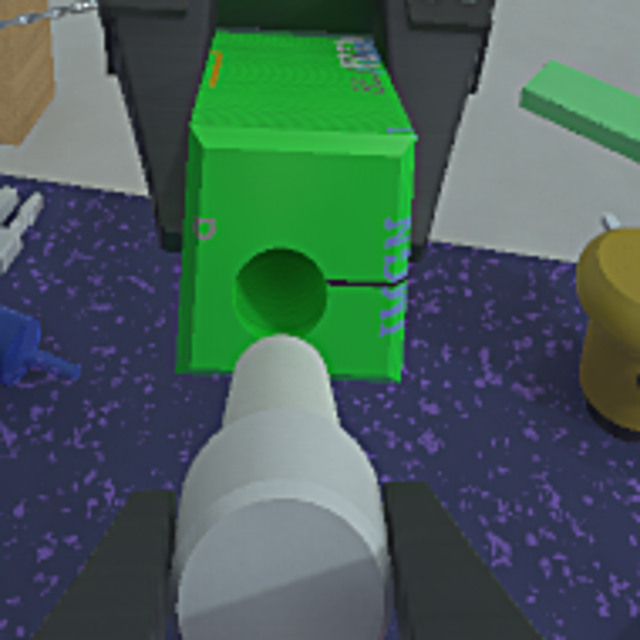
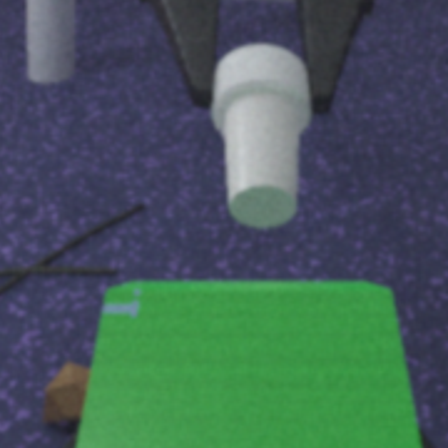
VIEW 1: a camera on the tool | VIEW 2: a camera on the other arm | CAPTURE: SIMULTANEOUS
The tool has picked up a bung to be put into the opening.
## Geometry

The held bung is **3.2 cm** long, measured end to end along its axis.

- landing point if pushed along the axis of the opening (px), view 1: (279, 277)
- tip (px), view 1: (280, 383)
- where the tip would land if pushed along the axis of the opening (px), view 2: (266, 363)
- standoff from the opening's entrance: 26.1 mm

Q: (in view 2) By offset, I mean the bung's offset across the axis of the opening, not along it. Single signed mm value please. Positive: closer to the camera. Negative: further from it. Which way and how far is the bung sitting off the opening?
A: 2.7
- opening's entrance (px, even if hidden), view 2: (263, 373)
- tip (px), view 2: (262, 206)
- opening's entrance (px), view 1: (280, 295)
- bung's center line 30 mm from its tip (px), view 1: (281, 581)
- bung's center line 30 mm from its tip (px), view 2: (261, 84)
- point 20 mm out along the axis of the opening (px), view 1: (281, 375)
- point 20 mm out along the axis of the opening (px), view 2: (261, 247)
